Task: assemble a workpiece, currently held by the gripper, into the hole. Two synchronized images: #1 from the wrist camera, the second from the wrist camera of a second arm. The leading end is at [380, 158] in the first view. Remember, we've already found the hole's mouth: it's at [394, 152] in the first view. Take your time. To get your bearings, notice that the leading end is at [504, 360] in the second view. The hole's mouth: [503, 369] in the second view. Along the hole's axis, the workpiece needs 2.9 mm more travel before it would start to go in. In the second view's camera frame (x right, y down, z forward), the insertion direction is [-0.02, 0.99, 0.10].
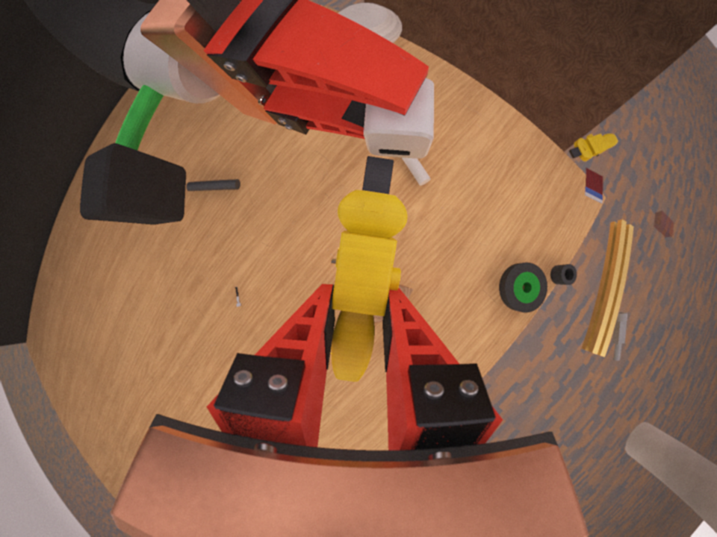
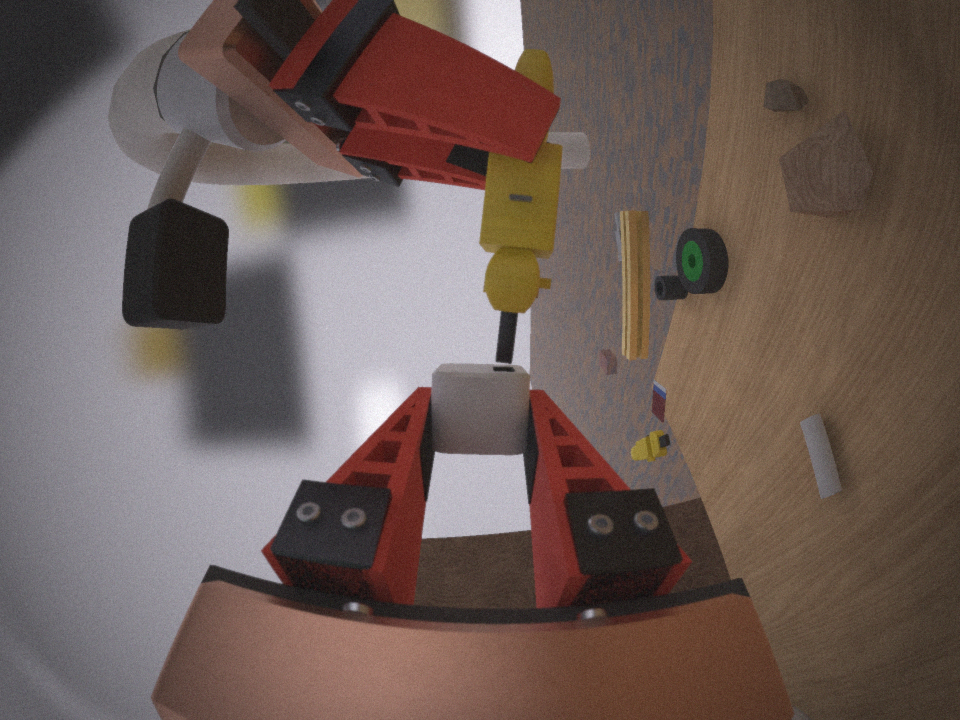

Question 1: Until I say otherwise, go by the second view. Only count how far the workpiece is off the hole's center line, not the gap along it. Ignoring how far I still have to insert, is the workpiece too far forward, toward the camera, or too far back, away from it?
It's too far forward.
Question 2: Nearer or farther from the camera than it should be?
nearer
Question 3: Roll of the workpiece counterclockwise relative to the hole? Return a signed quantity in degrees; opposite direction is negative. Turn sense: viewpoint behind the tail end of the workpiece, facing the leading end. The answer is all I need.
-6
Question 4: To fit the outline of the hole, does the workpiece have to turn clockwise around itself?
no
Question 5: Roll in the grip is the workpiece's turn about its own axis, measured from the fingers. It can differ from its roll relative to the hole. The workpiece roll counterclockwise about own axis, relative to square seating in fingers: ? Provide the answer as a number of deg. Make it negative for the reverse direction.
0
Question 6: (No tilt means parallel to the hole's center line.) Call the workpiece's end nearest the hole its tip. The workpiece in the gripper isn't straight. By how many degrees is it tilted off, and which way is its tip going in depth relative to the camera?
4°, tip away from the camera
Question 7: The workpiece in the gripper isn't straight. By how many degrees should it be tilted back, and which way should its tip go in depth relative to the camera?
4°, tip toward the camera
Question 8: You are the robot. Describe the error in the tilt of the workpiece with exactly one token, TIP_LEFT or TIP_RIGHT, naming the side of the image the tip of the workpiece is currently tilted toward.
TIP_LEFT
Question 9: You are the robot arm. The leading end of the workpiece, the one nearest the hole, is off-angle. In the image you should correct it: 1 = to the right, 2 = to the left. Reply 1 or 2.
1
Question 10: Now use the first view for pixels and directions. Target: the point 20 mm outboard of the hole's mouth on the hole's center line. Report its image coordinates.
[390, 206]
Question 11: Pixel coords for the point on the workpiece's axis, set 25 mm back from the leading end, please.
[370, 227]
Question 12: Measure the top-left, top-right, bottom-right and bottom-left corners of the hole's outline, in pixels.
[380, 149], [408, 151], [408, 155], [380, 153]
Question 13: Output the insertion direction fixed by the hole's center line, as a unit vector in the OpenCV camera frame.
[0.08, -0.99, -0.09]
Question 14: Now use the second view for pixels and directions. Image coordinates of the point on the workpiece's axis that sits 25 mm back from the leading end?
[515, 261]
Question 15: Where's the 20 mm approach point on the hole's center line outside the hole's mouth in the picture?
[505, 294]
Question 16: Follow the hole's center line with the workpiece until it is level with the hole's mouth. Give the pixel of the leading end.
[503, 371]
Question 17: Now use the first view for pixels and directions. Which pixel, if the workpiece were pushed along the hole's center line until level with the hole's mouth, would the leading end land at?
[381, 151]
